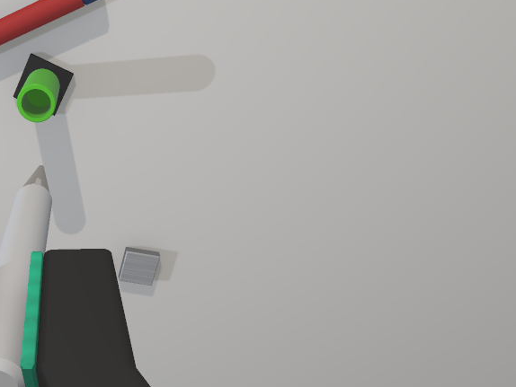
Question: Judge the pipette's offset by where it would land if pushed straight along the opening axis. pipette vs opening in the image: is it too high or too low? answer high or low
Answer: high
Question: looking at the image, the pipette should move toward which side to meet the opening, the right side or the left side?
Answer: the left side
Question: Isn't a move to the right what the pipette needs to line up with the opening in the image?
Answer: No
